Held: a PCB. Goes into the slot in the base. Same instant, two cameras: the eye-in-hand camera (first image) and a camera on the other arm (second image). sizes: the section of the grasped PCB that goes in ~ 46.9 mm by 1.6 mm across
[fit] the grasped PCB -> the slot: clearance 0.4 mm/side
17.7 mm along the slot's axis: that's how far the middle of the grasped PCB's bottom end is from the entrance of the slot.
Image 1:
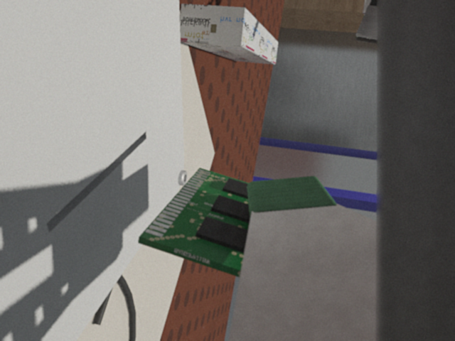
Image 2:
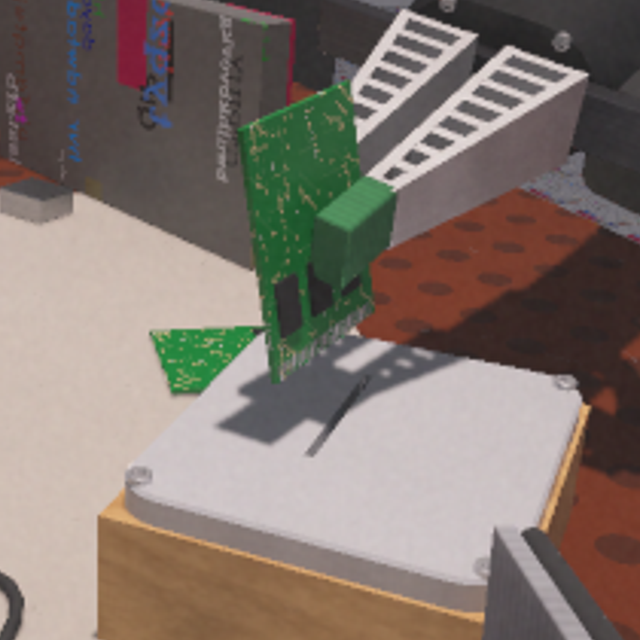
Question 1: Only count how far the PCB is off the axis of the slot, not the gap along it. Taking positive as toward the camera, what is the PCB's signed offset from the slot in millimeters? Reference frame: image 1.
-3.7 mm

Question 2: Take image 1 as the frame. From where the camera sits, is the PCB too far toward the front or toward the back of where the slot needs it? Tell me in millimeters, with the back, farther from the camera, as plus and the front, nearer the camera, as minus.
+3.7 mm
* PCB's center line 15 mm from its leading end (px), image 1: [231, 215]

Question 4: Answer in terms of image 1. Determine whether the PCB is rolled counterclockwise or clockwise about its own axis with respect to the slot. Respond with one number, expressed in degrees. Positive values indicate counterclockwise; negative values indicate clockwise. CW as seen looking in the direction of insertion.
-12
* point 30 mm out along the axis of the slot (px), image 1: [220, 190]
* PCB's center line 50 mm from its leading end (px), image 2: [302, 145]
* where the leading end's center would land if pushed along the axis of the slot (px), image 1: [111, 186]

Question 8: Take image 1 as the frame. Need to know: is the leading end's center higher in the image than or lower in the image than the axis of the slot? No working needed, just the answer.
lower

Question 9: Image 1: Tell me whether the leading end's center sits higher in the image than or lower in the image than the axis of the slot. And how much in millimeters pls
lower, 3.4 mm
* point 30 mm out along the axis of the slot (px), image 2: [350, 301]
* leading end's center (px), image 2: [325, 346]

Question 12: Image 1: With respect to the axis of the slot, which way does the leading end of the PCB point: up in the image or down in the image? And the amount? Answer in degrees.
up, 8°

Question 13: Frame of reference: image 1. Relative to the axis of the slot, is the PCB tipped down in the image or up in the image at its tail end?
down
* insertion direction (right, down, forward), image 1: [-0.97, -0.14, 0.21]
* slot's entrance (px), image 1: [106, 172]

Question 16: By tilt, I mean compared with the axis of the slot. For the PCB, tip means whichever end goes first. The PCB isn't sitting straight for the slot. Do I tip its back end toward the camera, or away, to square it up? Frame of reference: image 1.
Toward

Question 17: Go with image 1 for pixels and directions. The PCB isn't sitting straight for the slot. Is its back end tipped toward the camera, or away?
Away

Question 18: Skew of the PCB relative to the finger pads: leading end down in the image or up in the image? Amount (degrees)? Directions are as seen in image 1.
up, 20°
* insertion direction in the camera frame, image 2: [-0.03, 0.91, 0.41]
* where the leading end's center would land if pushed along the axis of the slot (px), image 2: [320, 410]
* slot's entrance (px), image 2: [340, 413]
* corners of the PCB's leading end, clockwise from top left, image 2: [272, 383], [368, 312], [374, 313], [278, 384]
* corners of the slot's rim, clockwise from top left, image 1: [46, 223], [145, 131], [146, 138], [49, 232]
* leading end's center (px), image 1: [174, 197]

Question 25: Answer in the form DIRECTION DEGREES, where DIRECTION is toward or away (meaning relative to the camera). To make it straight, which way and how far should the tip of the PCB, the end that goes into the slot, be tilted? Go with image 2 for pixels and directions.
away 2
